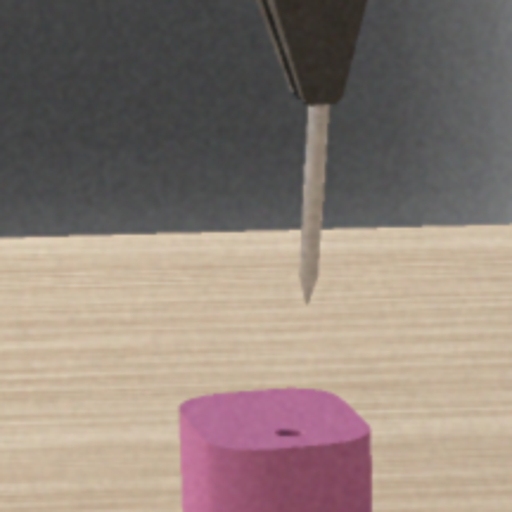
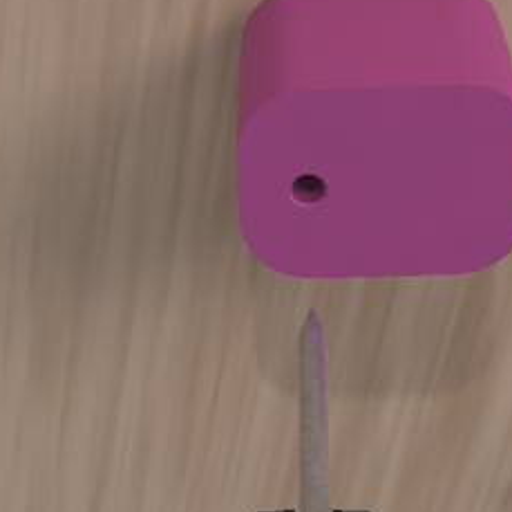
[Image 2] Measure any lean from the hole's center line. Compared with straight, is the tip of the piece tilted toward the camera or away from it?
The tip is tilted 4.6° toward the camera.
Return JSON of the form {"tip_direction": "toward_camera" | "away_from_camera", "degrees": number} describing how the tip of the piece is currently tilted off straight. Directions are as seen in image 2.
{"tip_direction": "toward_camera", "degrees": 4.6}
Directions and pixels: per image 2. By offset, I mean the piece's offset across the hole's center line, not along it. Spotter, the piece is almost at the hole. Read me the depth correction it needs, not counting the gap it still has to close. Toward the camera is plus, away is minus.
+3 mm
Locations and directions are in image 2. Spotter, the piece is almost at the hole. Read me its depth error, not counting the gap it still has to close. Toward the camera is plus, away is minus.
-3 mm
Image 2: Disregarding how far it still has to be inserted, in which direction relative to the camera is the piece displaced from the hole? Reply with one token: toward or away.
away
